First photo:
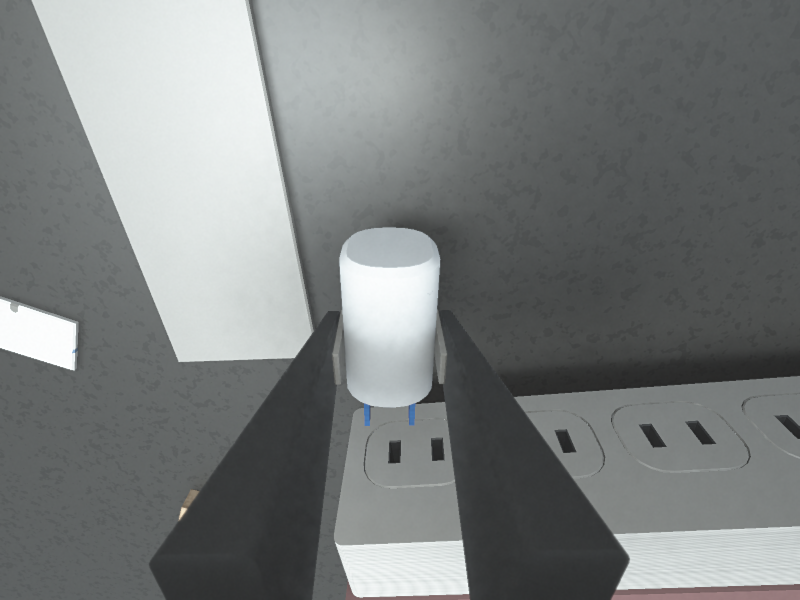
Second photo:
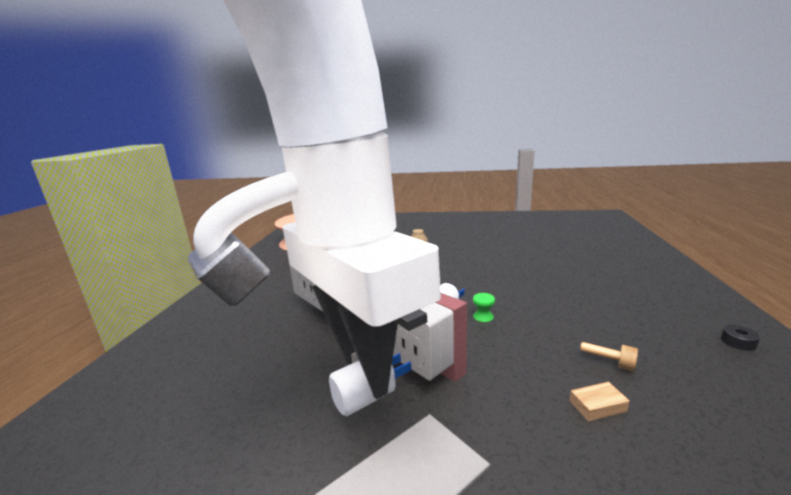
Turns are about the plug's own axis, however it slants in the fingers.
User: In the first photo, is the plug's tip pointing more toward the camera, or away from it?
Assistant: Away
